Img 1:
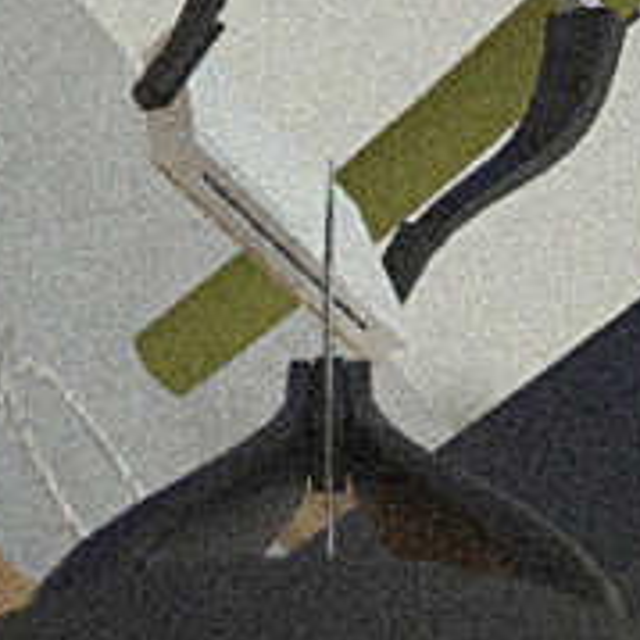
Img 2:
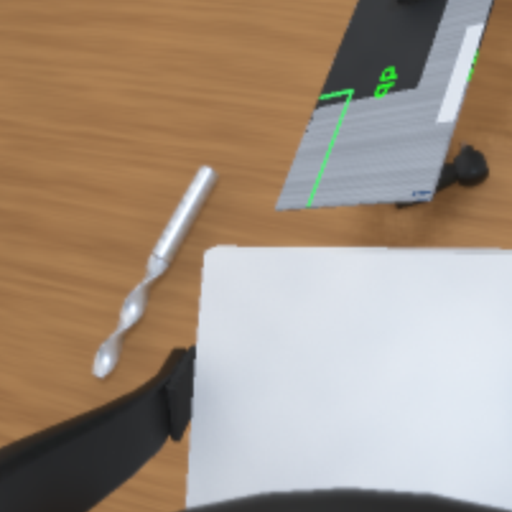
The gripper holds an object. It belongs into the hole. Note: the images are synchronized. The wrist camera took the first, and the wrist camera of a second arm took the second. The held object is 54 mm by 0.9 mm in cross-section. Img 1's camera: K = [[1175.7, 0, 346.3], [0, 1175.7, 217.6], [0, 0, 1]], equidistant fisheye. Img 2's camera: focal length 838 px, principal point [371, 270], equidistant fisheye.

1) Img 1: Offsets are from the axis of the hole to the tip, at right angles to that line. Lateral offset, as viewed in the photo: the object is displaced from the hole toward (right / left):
Right
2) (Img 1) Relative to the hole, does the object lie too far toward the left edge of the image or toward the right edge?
It lies too far toward the right edge.
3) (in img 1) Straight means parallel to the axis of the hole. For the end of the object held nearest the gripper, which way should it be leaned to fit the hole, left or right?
right
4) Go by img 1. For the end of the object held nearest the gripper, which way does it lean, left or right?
left
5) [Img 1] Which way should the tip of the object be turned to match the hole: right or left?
Left
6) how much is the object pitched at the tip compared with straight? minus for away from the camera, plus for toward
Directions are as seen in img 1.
-15°
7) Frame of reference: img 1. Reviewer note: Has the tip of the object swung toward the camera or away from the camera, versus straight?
The tip has swung 15° away from the camera.
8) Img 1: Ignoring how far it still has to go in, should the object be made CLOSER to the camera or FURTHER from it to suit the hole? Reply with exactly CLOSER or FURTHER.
CLOSER
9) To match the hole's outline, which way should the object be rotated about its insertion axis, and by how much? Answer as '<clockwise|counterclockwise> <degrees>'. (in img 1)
counterclockwise 41
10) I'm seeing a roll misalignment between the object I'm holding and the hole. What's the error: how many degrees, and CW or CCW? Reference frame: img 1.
41° CW
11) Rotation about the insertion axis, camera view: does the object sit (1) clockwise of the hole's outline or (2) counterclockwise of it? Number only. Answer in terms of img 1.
1
